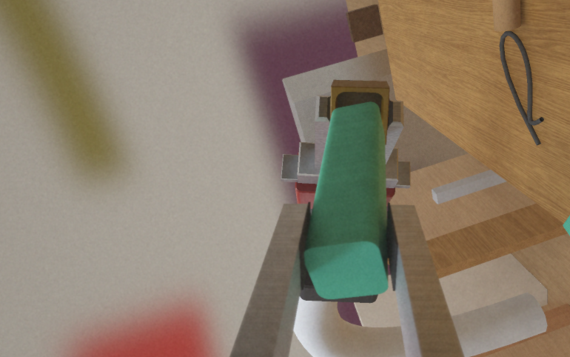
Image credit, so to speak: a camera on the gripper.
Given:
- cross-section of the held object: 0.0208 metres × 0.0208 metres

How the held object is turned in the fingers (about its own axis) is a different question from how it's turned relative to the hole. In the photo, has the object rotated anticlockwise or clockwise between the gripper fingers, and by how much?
It has rotated 13.7° anticlockwise between the fingers.
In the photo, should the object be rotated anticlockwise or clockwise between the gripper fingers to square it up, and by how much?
It should be rotated 13.7° clockwise between the fingers.
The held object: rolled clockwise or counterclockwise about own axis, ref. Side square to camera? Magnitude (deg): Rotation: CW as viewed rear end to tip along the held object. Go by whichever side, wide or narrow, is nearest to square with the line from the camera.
16.7° counterclockwise
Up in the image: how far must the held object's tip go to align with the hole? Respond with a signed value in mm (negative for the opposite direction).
2
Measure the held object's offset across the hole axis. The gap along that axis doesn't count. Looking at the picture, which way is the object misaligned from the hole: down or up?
Down
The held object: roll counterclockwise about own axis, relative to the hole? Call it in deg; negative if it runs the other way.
14.1
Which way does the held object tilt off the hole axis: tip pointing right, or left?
right
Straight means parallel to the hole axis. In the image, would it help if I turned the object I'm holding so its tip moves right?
No
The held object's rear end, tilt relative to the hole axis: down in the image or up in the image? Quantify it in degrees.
14.6° down
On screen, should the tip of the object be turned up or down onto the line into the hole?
down
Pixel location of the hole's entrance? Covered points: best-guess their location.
(359, 116)
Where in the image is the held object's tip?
(358, 126)
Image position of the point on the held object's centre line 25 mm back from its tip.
(356, 156)
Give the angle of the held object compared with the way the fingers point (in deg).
13.8
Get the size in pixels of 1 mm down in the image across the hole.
2.1
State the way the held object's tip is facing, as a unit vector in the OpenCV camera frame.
[0.06, -0.58, 0.81]
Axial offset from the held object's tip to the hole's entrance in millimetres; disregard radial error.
Hard to tell from nearly end-on: roughly 0 to 18 mm. A side view would help.
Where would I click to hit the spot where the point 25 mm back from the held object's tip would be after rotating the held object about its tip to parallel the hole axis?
(358, 141)
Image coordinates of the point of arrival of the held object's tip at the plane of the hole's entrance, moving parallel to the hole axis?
(358, 120)
